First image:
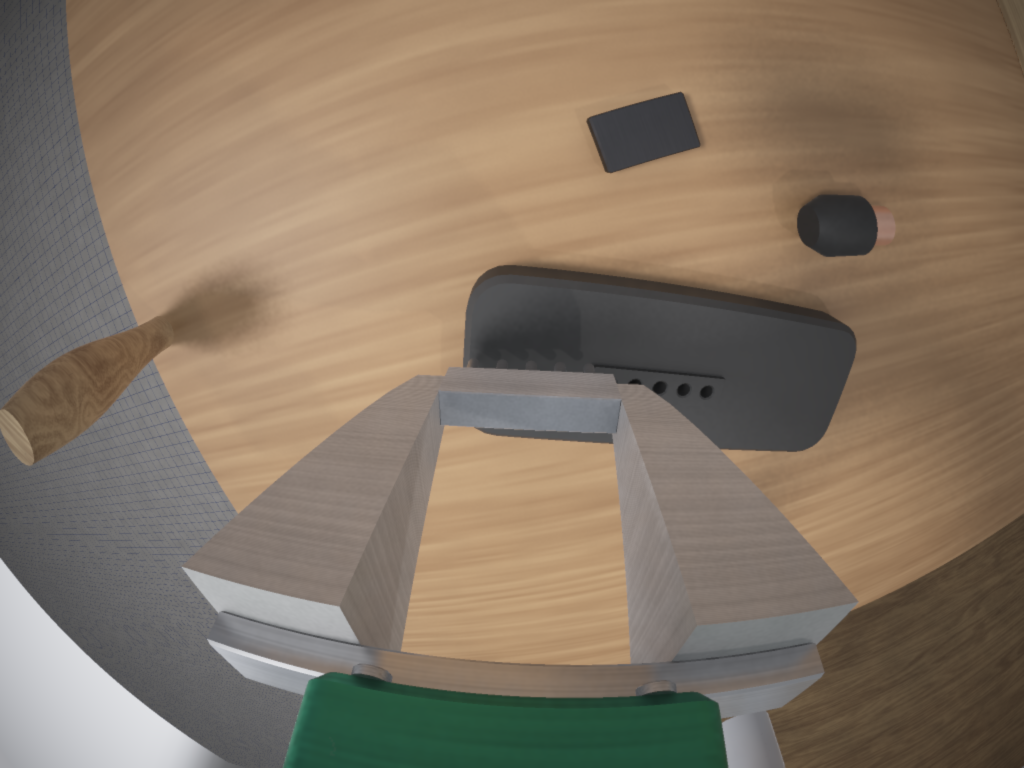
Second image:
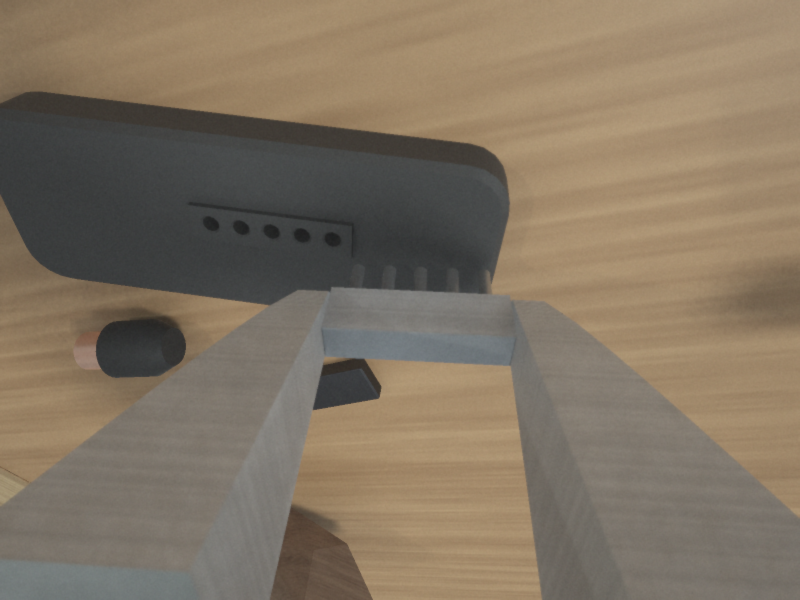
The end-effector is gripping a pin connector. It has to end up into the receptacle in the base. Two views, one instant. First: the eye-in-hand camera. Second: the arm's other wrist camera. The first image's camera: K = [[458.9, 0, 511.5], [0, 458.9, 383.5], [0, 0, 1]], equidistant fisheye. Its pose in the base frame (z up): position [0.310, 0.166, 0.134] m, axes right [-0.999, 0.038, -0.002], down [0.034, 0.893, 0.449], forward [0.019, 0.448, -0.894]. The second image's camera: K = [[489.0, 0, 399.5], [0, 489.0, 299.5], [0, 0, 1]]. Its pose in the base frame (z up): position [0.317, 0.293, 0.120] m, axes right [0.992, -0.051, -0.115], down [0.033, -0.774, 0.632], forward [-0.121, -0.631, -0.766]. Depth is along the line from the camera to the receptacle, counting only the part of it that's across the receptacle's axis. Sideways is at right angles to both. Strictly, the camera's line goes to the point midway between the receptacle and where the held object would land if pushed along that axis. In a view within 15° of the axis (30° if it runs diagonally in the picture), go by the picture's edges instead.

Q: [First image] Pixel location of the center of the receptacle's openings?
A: (660, 388)
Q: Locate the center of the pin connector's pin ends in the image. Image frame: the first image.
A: (531, 365)
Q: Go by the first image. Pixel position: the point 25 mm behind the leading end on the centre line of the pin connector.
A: (529, 409)
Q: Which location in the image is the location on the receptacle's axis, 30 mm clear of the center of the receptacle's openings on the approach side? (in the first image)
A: (693, 444)
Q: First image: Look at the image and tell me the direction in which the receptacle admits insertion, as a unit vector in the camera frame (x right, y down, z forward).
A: [0.00, -0.45, 0.89]
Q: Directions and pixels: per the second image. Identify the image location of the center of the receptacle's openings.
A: (270, 232)
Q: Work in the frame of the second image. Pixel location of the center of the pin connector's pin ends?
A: (421, 271)
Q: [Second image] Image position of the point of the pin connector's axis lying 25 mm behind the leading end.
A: (417, 341)
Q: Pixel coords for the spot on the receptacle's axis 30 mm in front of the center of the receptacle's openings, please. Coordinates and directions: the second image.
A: (225, 308)
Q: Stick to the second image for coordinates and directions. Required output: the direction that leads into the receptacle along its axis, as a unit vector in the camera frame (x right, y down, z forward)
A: [0.11, -0.63, 0.77]
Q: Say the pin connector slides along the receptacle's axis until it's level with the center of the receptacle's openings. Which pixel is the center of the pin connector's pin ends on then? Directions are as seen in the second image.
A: (421, 267)
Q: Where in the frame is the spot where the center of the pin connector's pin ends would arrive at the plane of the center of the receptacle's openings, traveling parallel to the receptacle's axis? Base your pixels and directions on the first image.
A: (531, 362)
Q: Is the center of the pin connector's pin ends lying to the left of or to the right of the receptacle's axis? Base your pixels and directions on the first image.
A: left
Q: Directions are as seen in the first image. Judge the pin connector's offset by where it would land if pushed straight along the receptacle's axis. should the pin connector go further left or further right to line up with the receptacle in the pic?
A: further right
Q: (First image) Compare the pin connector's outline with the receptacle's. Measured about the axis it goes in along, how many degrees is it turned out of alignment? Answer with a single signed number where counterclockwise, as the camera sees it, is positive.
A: +4 degrees
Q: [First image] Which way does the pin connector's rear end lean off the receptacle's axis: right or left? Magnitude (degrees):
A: left, 2 deg
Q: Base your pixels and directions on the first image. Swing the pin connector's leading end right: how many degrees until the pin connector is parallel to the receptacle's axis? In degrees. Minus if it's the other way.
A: -2
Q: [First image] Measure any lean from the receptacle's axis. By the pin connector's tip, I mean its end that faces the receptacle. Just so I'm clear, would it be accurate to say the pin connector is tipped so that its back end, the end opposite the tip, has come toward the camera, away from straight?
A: Yes
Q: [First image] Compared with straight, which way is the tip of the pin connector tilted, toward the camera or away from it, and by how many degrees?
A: Away from the camera, 2°
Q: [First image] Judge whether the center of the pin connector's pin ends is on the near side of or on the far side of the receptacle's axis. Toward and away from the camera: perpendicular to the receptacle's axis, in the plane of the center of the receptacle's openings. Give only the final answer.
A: near side
